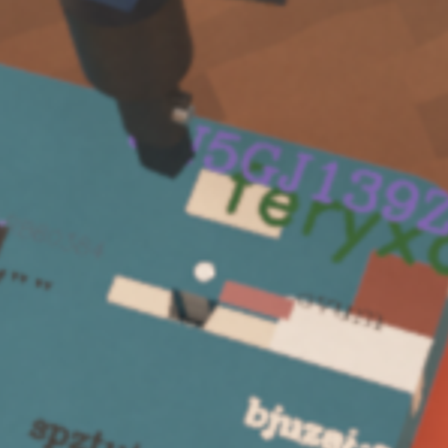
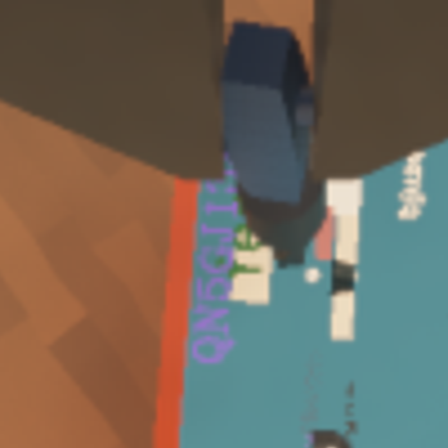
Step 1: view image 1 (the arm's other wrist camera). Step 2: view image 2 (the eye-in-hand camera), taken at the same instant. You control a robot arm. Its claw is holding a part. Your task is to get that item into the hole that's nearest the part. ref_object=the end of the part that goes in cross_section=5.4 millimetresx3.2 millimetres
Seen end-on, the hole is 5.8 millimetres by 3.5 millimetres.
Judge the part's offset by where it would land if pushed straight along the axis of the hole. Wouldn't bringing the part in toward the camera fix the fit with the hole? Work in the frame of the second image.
No

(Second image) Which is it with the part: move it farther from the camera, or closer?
Move it farther from the camera, 3.5 mm.

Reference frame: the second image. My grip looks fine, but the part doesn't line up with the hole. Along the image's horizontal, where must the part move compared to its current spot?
To the right of it.

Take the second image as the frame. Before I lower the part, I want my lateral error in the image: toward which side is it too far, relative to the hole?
The left.

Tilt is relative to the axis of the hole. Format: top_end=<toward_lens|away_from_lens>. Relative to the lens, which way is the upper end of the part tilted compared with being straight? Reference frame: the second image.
top_end=toward_lens

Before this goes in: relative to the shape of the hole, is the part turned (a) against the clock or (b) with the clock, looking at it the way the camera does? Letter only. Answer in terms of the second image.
b

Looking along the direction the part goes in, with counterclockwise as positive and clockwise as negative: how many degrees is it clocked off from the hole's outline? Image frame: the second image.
-7.1°

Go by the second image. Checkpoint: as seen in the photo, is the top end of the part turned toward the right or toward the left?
left

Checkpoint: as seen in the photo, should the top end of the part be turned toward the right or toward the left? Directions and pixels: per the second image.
right

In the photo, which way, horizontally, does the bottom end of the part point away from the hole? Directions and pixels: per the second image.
Right
